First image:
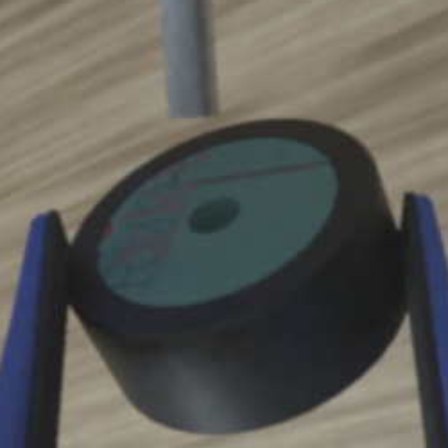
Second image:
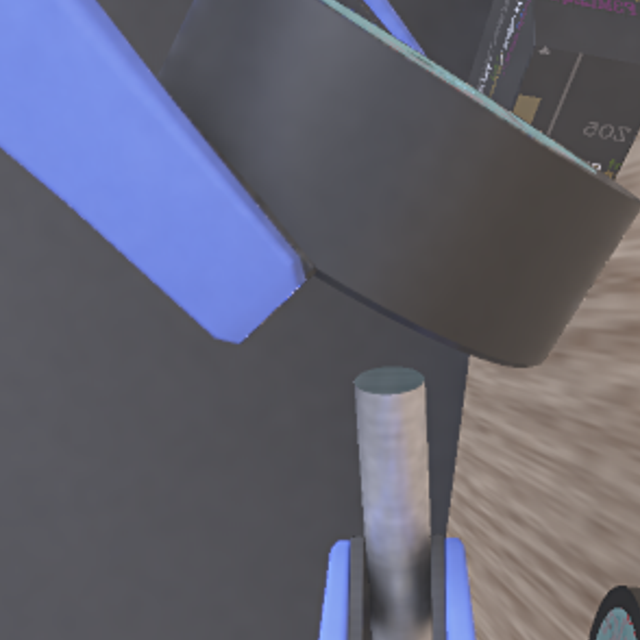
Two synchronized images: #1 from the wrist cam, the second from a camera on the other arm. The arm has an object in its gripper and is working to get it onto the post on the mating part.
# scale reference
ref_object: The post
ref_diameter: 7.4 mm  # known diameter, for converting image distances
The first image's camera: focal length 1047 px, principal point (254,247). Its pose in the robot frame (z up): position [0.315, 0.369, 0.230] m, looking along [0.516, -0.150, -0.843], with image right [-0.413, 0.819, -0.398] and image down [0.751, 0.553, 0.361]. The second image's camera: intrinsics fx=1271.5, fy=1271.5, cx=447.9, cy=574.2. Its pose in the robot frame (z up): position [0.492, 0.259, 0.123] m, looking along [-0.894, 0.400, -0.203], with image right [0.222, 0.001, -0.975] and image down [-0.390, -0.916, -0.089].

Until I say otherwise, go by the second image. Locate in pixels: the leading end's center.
(347,244)
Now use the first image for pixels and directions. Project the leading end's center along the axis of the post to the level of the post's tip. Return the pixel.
(208,117)
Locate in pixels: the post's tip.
(193,117)
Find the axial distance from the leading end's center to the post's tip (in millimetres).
13.3
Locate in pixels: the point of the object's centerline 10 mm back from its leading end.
(238,267)
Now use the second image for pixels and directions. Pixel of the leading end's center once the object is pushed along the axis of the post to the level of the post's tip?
(356,367)
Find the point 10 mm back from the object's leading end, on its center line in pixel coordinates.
(397,155)
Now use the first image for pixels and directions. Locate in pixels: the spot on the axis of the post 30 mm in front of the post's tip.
(206,326)
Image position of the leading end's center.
(214,215)
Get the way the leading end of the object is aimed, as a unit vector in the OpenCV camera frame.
[-0.33, -0.74, -0.59]
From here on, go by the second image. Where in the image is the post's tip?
(389,380)
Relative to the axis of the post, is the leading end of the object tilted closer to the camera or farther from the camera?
Closer
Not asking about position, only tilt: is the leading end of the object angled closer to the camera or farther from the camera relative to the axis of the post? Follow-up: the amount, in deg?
6 degrees closer
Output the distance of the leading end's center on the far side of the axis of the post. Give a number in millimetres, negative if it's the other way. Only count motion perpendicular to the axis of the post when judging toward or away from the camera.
3.8
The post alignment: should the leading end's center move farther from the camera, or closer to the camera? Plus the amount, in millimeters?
3.8 mm closer
